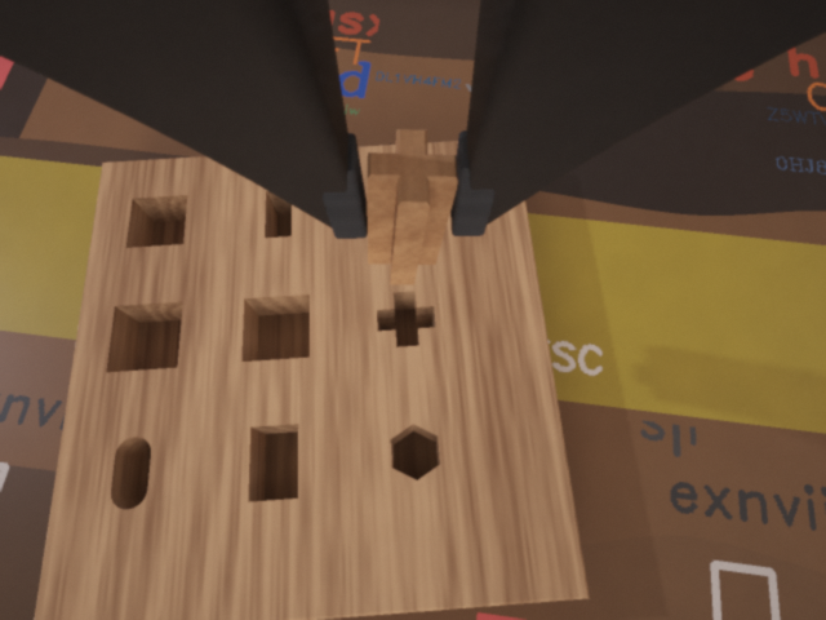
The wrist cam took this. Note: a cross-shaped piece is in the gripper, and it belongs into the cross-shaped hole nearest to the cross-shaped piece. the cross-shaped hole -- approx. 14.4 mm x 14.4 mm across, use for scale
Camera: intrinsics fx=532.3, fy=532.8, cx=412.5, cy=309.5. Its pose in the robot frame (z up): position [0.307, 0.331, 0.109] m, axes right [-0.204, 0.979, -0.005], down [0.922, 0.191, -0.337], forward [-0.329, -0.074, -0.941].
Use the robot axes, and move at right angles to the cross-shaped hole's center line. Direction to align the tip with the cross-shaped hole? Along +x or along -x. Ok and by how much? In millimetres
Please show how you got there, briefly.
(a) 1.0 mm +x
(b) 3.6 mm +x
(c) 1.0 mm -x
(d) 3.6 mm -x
Move right ≈ 0.2 mm, along [-0.26, 0.97, 0.00]
Move to the far side ≈ -3.8 mm, along [-0.97, -0.26, 0.00]
x: 0.2 × -0.26 + -3.8 × -0.97 = 3.6 mm
Final answer: b
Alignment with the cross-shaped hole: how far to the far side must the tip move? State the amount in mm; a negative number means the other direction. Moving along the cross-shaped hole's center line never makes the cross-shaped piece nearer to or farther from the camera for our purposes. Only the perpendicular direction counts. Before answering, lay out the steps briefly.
Tip at (401, 254), cross-shaped hole at (406, 318)
Gap along the axis ≈ 28.7 mm
Pushed straight in, it lands at (404, 304)
Its miss has a component of 14.2 px to the far side
Scale that way ≈ 3.76 px/mm
Offset = 14.2 / 3.76 = 3.8 mm
Final answer: -3.8
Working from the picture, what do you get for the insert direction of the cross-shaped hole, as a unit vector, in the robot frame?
[0.00, 0.00, -1.00]
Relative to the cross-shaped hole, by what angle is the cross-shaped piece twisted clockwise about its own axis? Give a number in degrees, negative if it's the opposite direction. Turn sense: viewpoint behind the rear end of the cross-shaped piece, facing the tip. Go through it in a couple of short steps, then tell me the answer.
Across its tip, its midline runs from (370, 254) to (432, 255)
Matched to the cross-shaped hole, that would run from (370, 255) to (432, 253)
So it's rolled about 3° clockwise
Final answer: 3
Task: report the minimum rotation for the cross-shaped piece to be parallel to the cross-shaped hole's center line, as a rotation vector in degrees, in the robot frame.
[5, 1, 0]
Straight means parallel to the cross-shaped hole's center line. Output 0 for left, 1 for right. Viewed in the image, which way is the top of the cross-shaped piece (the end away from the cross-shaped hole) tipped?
1
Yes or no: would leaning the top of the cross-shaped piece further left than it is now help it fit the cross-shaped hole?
yes
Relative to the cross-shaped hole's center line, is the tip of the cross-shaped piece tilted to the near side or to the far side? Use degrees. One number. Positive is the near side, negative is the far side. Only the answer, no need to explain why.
0
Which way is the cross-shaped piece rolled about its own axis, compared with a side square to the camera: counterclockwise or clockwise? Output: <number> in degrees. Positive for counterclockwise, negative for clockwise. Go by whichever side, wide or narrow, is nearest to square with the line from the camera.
7
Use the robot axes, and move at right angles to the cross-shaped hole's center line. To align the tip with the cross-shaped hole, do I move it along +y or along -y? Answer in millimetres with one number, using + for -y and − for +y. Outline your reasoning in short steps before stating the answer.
Move right ≈ 0.2 mm, along [-0.26, 0.97, 0.00]
Move to the far side ≈ -3.8 mm, along [-0.97, -0.26, 0.00]
y: 0.2 × 0.97 + -3.8 × -0.26 = 1.2 mm
Final answer: -1.2
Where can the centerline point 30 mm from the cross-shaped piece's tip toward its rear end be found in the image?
(413, 165)
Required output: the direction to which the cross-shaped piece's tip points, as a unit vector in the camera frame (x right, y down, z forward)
[-0.08, 0.34, 0.94]
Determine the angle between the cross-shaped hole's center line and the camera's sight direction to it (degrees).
19°
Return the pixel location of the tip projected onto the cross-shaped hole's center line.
(403, 271)
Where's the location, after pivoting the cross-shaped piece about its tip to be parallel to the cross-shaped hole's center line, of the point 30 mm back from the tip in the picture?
(396, 166)
